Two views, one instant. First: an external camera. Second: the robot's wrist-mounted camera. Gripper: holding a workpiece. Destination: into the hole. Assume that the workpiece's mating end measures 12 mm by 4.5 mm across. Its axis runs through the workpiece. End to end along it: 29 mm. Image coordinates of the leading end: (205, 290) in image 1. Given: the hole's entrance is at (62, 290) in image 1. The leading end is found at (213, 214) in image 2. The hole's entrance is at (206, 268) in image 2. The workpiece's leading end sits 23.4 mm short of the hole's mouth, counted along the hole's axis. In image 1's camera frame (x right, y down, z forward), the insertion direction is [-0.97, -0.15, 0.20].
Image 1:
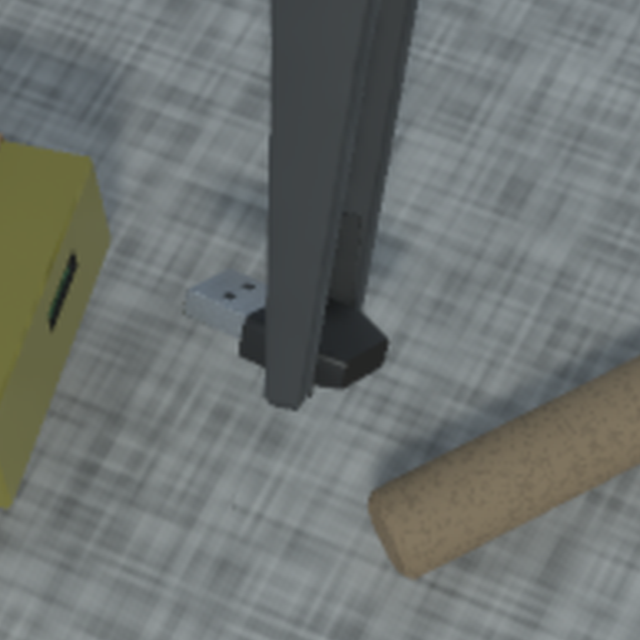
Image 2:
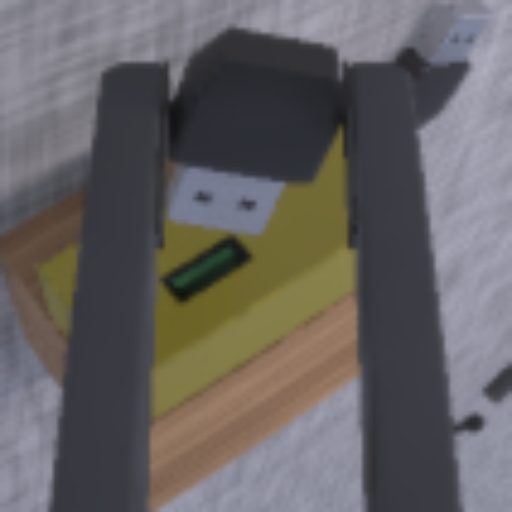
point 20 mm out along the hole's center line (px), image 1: (185, 314)
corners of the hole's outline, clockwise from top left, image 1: (73, 247), (77, 265), (51, 334), (46, 316)
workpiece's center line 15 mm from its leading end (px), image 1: (286, 327)
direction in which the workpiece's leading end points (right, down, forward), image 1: [-0.85, -0.31, 0.42]
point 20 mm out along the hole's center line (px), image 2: (201, 193)
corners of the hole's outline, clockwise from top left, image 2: (158, 278), (232, 233), (255, 258), (179, 305)
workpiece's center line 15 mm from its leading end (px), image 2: (246, 137)
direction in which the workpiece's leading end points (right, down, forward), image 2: [-0.27, 0.73, 0.62]
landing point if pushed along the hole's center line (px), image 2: (218, 302)
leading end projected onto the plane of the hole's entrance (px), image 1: (61, 262)
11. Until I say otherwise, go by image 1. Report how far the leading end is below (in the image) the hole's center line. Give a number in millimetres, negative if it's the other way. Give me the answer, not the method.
-4.2
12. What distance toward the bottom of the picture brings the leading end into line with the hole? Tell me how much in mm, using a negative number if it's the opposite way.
4.2
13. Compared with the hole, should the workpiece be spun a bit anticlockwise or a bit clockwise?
anticlockwise
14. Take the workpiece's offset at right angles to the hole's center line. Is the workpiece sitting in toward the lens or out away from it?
in
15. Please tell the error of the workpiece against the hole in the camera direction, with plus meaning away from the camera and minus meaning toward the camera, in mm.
-3.6 mm
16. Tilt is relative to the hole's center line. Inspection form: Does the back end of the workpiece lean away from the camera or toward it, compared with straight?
The back end leans 12° toward the camera.
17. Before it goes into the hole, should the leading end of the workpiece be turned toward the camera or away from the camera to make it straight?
toward
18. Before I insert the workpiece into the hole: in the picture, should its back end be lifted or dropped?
Lifted
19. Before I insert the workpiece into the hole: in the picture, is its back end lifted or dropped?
Dropped
